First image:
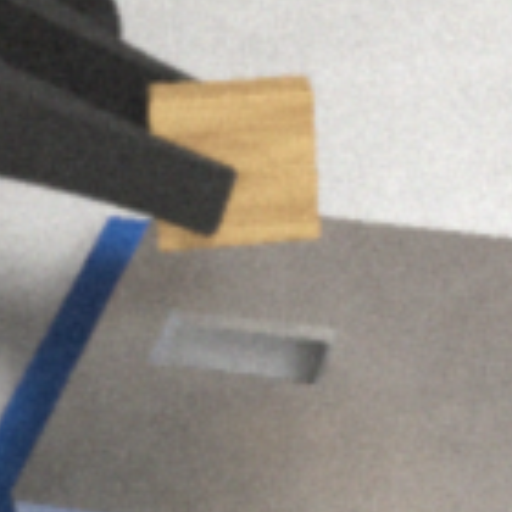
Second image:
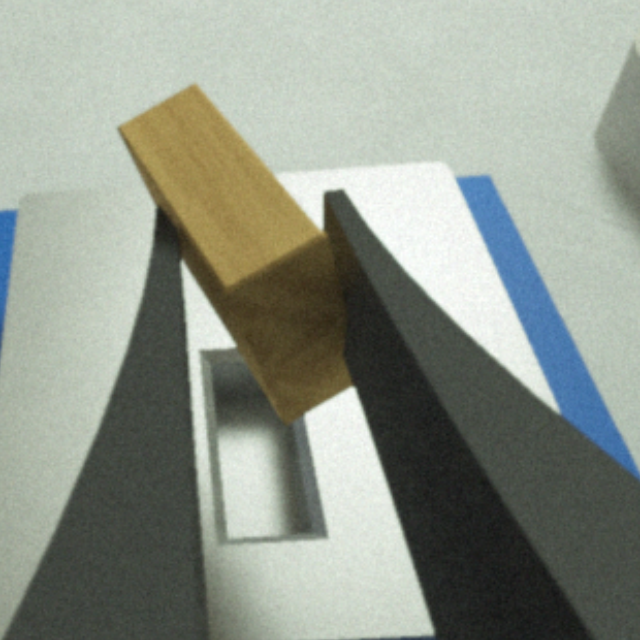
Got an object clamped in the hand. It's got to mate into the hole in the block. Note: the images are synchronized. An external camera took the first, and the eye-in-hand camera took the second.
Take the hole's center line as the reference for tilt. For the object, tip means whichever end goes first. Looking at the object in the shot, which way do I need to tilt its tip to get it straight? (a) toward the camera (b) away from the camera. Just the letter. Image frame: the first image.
b
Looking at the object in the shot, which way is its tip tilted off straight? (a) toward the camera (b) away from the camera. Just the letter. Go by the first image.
a
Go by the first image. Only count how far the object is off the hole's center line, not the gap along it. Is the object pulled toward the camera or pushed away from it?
pulled
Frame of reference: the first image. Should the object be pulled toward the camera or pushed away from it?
pushed
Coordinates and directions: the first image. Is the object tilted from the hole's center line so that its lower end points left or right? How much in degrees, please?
Left, 1 degree
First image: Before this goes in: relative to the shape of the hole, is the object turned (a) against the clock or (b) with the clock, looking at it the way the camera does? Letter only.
a
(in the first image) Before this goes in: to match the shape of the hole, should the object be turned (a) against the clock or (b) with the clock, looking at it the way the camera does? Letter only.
b
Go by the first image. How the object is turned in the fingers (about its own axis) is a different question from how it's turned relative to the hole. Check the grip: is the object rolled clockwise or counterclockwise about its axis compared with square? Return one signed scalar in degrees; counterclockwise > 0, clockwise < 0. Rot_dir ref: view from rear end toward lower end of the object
21
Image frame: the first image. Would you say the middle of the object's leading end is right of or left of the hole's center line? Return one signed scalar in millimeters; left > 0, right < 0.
-0.7
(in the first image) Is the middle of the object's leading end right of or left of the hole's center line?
Right
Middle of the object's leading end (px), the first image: (238, 234)
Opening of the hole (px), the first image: (244, 346)
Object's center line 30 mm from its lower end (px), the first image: (230, 95)
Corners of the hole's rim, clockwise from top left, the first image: (178, 316), (329, 334), (313, 377), (159, 357)
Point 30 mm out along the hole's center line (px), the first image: (235, 235)
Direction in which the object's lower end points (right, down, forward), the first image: [0.02, 0.96, 0.30]
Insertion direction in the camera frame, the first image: [0.01, 0.84, 0.54]
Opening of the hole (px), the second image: (257, 435)
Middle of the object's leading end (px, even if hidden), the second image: (267, 319)
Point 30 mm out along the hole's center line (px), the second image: (264, 327)
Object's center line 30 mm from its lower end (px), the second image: (211, 181)
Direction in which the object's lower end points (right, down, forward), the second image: [0.33, 0.60, 0.73]
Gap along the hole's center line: 30.6 mm
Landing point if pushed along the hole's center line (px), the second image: (259, 429)
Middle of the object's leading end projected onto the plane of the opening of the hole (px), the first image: (248, 348)
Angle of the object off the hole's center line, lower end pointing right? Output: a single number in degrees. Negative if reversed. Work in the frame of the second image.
14
